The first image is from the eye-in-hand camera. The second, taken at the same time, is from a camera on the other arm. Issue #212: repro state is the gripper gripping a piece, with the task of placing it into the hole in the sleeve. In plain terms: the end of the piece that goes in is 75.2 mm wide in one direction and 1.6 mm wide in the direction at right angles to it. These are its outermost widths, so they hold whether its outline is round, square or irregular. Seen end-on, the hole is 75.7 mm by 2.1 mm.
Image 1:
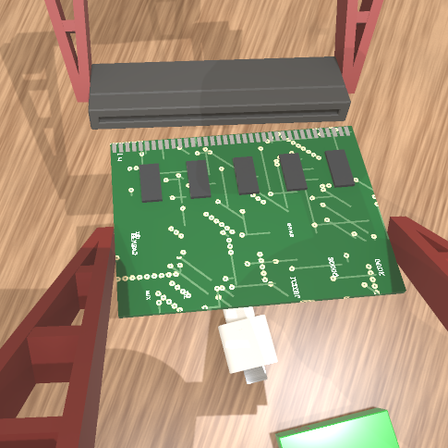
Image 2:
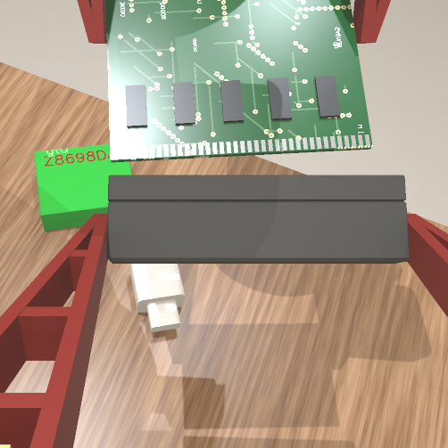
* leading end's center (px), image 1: [231, 135]
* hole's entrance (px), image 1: [219, 116]
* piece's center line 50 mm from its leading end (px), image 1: [259, 280]
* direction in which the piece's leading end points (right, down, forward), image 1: [-0.09, -0.87, 0.49]
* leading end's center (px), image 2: [241, 155]
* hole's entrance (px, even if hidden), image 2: [254, 178]
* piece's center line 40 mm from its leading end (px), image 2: [230, 33]
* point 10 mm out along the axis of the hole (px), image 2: [253, 144]
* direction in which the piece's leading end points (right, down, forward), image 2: [0.05, 0.97, -0.23]
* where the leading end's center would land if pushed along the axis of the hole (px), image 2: [242, 179]
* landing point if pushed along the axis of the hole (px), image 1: [229, 119]
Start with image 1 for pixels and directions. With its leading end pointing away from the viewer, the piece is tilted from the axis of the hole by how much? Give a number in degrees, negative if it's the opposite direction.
-6
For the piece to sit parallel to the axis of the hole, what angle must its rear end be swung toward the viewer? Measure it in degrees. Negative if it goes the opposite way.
6
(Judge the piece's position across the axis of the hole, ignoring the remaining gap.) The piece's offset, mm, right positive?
3 mm
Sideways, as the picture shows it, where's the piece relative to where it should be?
Too far right
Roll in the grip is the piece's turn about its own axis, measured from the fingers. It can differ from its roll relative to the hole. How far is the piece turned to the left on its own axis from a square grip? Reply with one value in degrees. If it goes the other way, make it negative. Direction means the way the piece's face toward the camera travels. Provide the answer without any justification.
0
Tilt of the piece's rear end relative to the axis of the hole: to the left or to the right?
right
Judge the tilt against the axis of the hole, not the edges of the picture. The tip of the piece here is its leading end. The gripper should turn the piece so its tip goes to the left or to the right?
So the tip goes to the right.
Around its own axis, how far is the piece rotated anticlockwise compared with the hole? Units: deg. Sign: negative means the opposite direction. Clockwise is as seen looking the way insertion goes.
0
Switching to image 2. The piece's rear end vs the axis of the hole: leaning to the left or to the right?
left
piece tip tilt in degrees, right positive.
4
